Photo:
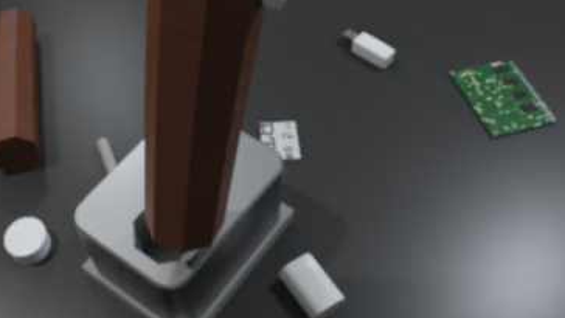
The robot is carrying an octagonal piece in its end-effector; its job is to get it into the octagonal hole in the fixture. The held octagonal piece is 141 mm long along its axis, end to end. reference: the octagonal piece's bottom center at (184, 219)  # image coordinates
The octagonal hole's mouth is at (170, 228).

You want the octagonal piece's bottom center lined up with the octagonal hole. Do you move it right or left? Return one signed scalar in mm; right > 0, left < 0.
-7.2
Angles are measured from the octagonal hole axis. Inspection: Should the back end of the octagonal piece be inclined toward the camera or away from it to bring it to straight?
The back end should be inclined 2° toward the camera.
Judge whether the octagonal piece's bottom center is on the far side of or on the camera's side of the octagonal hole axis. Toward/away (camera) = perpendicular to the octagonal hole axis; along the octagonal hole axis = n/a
Camera's side
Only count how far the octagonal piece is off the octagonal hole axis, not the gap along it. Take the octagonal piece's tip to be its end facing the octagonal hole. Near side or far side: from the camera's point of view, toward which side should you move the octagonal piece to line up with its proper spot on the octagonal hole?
Far side
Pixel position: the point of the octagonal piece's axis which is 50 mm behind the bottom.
(190, 145)
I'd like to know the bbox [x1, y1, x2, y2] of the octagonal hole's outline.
[133, 196, 209, 263]
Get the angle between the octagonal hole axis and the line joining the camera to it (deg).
32 degrees
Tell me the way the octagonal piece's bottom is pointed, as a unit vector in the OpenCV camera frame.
[-0.16, 0.53, 0.83]
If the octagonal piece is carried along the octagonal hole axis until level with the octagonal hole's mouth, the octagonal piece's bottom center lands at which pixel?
(188, 239)
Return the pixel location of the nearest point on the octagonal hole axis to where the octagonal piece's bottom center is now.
(165, 208)
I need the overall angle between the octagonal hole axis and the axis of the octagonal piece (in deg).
9 degrees
